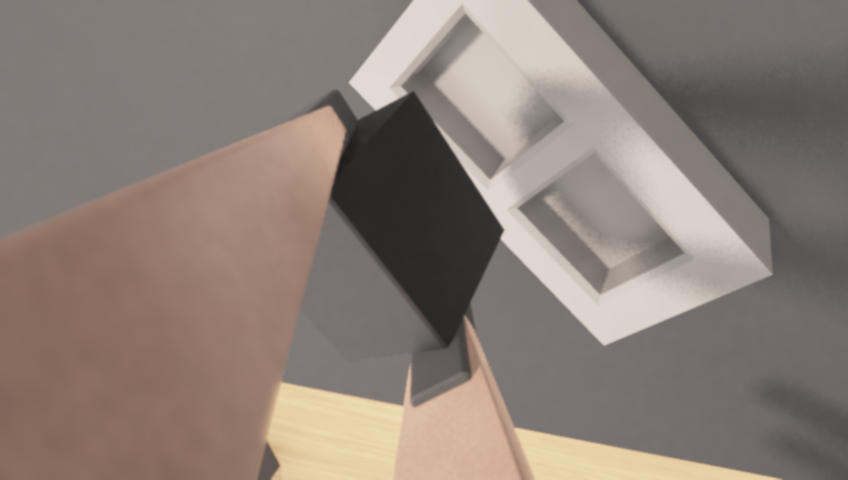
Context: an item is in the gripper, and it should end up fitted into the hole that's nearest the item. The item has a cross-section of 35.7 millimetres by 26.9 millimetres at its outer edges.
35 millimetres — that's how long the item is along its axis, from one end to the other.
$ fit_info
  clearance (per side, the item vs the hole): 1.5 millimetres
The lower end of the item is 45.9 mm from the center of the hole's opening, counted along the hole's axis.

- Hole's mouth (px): (476,105)
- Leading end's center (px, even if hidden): (414,181)
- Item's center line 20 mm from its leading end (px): (374,238)
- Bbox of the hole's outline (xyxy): [397, 15, 562, 183]
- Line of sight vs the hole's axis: 29°
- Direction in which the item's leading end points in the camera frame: [0.39, -0.62, 0.68]
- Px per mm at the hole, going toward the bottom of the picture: 3.4
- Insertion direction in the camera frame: [0.41, -0.54, 0.73]
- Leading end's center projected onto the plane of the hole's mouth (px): (483,104)

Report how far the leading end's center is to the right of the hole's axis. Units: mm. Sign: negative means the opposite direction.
+2.0

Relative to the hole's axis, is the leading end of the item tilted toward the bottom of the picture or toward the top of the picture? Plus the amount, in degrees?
6° up

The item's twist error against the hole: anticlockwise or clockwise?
The twist error is clockwise.

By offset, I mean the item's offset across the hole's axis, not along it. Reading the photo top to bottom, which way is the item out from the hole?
Toward the top

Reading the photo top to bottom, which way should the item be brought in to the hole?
Toward the bottom

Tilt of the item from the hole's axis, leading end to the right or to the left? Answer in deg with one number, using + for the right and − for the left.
-1

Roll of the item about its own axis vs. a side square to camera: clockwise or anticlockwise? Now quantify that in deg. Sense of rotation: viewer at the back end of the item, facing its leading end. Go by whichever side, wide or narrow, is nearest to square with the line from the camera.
25° clockwise
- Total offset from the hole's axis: 2.1 mm
